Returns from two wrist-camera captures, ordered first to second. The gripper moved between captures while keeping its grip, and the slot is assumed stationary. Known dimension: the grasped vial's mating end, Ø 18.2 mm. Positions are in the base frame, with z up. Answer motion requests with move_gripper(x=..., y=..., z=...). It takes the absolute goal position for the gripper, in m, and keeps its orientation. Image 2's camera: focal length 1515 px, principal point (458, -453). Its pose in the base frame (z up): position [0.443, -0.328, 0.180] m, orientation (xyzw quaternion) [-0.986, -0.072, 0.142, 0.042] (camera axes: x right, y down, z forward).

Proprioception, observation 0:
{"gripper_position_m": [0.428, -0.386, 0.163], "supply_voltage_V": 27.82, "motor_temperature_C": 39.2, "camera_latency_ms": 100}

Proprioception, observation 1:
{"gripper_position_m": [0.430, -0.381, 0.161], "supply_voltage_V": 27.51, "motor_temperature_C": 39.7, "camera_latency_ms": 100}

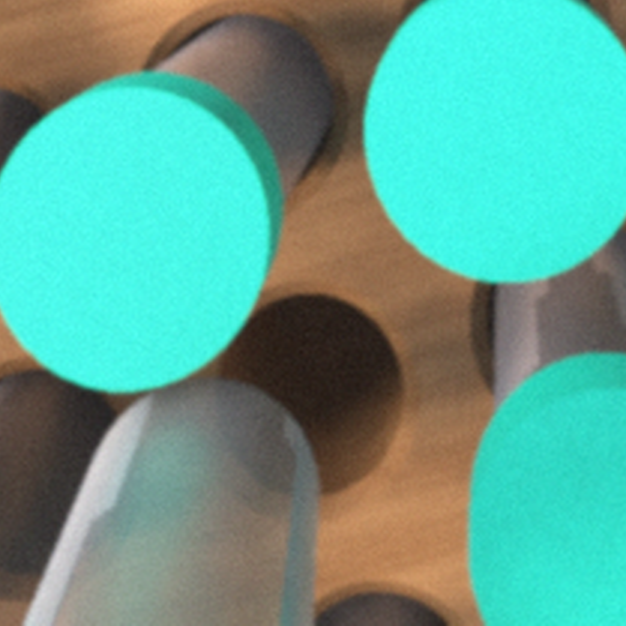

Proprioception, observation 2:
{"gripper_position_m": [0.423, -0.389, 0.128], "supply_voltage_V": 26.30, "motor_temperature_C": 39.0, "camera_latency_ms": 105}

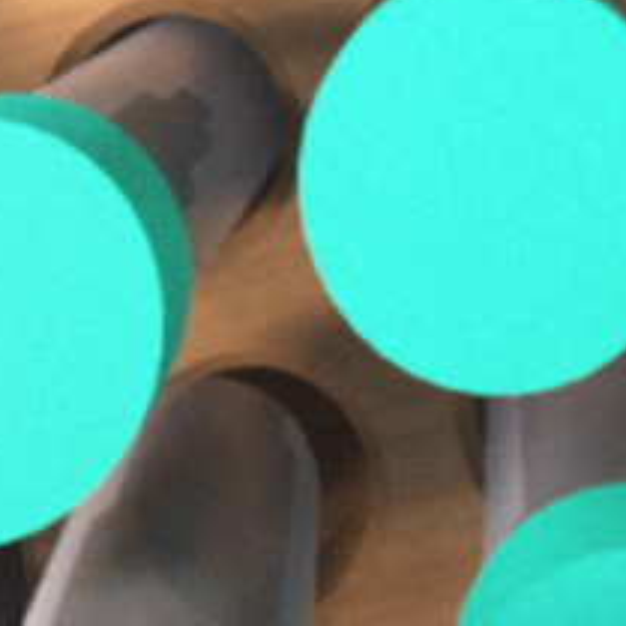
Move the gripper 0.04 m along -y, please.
move_gripper(x=0.423, y=-0.429, z=0.128)
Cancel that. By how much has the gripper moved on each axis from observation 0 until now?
[-0.005, -0.003, -0.035]
